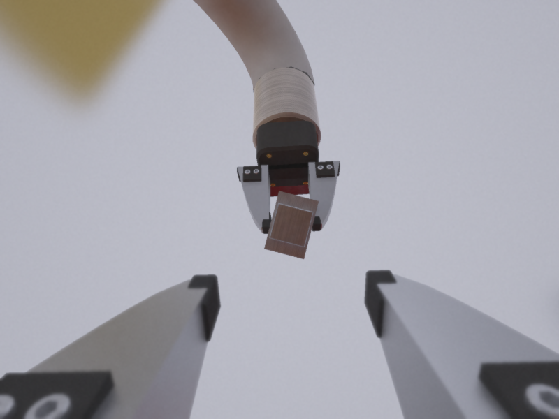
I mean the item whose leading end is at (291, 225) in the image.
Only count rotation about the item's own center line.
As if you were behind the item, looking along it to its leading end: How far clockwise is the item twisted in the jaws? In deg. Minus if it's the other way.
-18
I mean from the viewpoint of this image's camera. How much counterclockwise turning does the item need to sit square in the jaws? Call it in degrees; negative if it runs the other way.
18
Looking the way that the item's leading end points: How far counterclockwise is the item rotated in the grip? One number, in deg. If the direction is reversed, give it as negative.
18
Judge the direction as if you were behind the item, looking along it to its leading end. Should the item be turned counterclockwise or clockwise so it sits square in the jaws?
Clockwise
